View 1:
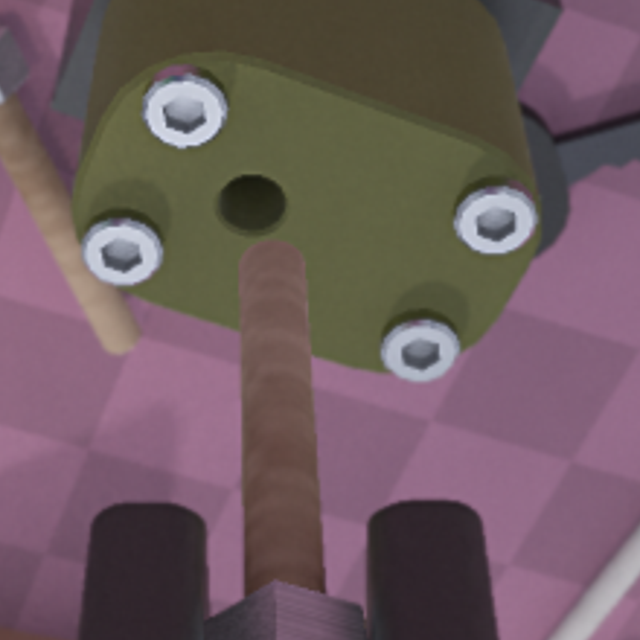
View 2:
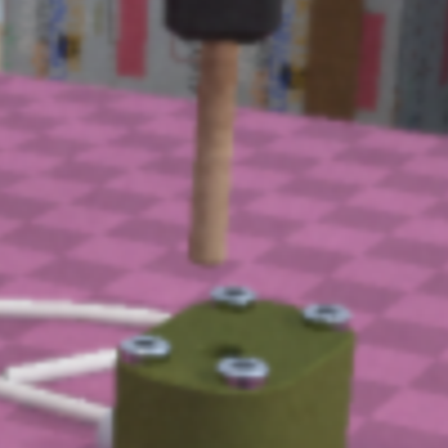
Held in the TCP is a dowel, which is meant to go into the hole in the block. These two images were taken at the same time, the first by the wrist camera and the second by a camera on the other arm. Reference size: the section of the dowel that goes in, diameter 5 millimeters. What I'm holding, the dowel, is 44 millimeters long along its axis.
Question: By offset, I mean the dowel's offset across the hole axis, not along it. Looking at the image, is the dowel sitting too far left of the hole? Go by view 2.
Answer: Yes

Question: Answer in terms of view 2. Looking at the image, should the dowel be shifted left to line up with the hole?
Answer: No

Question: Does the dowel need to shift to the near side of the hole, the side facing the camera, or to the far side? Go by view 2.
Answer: near
